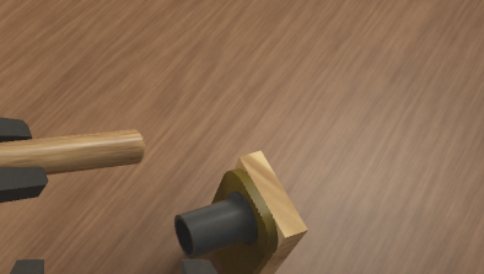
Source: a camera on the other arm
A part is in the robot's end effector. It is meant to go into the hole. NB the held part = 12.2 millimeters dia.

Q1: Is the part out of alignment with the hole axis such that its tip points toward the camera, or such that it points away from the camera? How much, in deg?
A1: Away, 14.4°

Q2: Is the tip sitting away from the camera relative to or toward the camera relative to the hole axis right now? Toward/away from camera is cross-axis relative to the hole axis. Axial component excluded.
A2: Toward

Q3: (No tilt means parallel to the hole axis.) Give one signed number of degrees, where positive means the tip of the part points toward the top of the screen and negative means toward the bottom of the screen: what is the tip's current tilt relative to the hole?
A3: -7.0

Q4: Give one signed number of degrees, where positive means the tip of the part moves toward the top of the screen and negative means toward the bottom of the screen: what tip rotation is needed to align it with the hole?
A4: 7.0
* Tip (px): (138,146)
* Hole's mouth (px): (184,236)
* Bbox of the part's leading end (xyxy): [132, 133, 145, 159]
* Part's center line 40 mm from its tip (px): (31,158)
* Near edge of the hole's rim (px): (190,236)
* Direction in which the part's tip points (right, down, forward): [0.89, -0.10, 0.44]
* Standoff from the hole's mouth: 0.0086 m
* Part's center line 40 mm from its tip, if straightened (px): (29,177)
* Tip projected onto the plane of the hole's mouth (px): (160,139)
